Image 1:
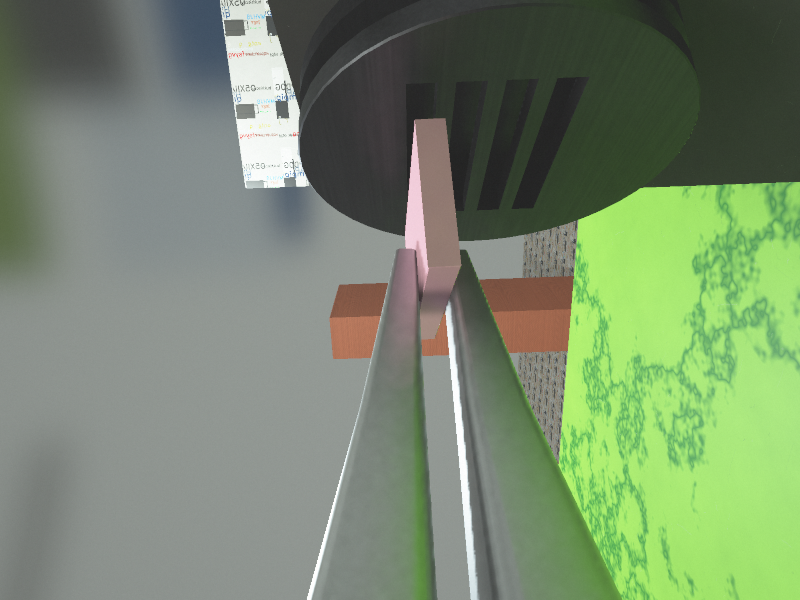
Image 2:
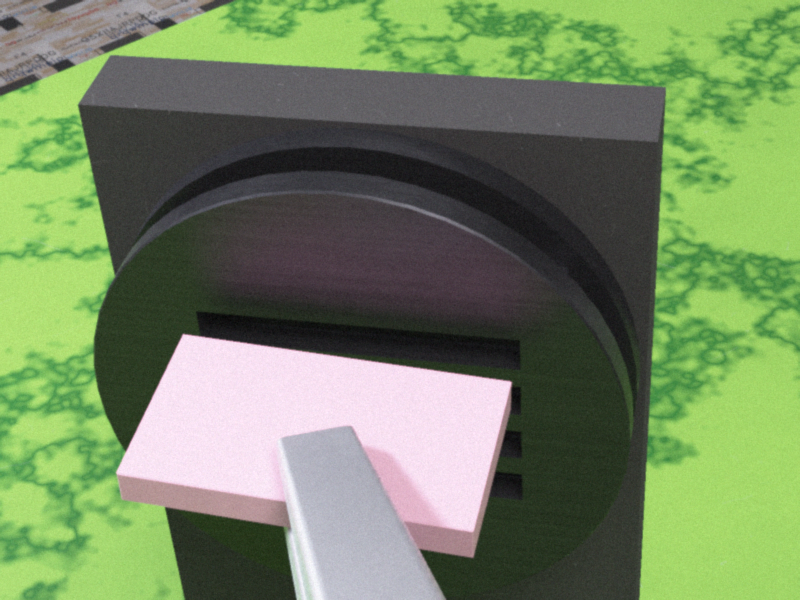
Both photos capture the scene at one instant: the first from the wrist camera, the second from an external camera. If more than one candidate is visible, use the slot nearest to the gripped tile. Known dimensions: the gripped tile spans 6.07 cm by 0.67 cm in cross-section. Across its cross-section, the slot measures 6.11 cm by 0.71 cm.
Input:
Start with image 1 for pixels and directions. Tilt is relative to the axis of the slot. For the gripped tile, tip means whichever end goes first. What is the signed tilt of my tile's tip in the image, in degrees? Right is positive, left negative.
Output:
-2°
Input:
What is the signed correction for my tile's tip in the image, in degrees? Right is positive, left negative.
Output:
2°
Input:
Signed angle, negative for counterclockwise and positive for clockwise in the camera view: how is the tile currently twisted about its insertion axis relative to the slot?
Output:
3°
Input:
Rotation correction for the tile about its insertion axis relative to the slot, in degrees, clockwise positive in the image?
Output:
-3
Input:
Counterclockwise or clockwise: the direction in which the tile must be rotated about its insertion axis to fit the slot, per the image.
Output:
counterclockwise
